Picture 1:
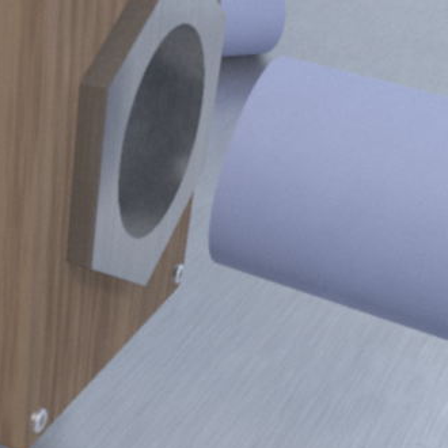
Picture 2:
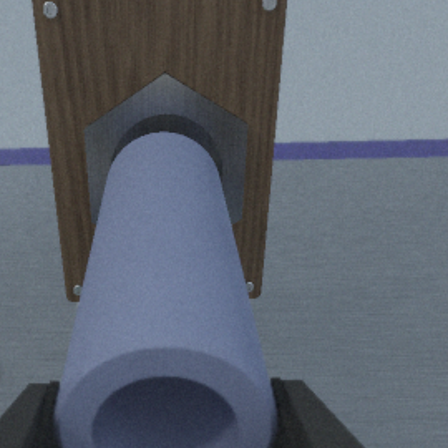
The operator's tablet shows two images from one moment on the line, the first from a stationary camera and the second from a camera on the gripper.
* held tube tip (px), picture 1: (251, 162)
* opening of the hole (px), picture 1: (163, 133)
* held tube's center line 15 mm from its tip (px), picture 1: (334, 186)
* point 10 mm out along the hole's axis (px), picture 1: (216, 145)
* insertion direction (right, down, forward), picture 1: [-0.87, -0.28, 0.40]
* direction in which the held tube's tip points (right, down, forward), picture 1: [-0.87, -0.33, 0.37]
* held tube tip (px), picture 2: (163, 193)
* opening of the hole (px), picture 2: (166, 175)
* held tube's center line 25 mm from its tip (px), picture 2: (163, 222)
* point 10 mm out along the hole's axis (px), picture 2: (166, 183)
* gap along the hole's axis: 17.0 mm
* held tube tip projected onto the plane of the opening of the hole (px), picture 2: (162, 179)
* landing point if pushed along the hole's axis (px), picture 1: (160, 141)
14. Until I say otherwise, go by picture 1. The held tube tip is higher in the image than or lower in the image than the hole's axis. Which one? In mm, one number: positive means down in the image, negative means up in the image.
1.4
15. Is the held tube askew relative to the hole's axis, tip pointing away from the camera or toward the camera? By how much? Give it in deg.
1 deg toward
